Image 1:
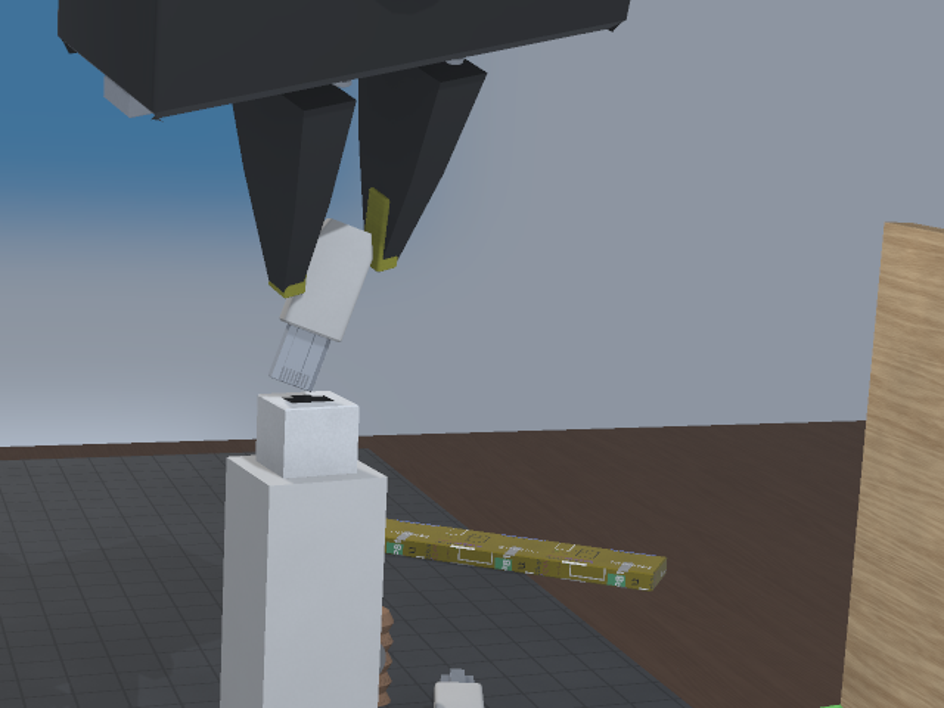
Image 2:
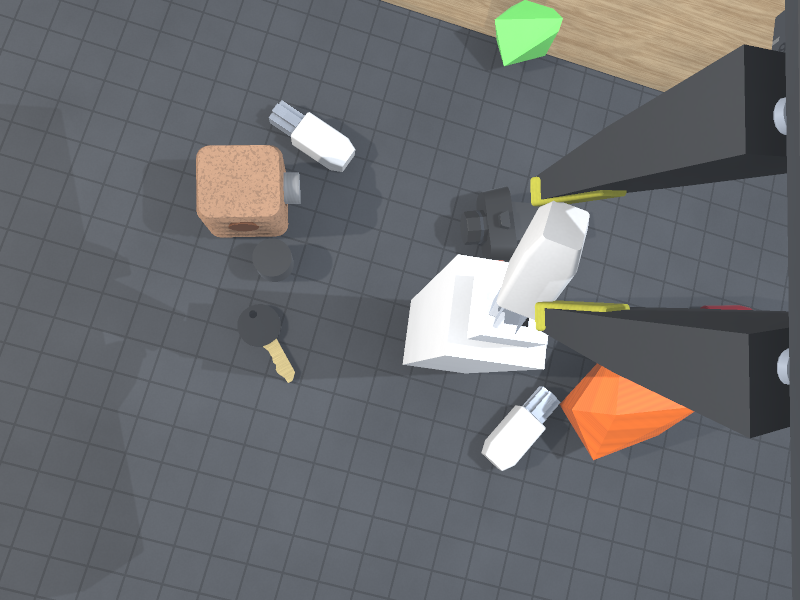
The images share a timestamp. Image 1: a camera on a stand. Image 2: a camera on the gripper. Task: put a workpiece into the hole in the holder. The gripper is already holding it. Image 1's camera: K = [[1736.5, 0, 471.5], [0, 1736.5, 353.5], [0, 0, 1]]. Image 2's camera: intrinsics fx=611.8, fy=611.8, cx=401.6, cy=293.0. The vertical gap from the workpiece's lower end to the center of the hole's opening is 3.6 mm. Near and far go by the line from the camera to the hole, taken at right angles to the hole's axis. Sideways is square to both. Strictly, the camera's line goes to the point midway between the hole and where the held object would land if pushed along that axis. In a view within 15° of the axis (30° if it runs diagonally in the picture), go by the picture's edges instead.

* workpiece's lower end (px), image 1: [289, 384]
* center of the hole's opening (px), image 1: [308, 399]
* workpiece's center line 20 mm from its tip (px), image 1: [315, 314]
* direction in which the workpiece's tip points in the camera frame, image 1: [-0.35, 0.94, -0.02]
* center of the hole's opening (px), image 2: [518, 304]
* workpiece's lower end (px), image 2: [508, 314]
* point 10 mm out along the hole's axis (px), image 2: [529, 300]
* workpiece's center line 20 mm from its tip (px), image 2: [530, 280]
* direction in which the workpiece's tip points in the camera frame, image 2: [-0.14, 0.48, 0.87]
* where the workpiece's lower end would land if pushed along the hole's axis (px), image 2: [504, 316]
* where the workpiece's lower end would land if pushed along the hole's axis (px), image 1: [289, 397]
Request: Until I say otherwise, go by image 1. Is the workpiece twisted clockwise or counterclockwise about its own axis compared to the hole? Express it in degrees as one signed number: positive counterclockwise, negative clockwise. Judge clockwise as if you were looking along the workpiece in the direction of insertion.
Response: -15
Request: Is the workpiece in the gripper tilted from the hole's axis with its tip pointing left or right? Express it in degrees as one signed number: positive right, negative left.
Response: -19
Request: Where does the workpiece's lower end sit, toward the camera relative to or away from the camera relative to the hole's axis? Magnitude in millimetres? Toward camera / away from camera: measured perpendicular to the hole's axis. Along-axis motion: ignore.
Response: 1.8 mm away
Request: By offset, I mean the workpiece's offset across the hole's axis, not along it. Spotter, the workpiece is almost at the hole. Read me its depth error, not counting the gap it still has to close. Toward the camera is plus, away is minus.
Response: -1.8 mm
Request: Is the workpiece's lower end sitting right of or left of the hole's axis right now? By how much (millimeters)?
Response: 5.1 mm left
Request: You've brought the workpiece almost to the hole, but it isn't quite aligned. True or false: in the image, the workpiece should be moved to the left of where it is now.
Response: False
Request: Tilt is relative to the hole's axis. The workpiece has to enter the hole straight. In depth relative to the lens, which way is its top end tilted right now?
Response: Away from the lens
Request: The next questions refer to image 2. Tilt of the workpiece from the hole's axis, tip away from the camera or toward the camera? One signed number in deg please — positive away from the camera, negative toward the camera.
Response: -9
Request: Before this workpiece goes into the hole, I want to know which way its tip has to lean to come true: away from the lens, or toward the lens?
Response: Away from the lens
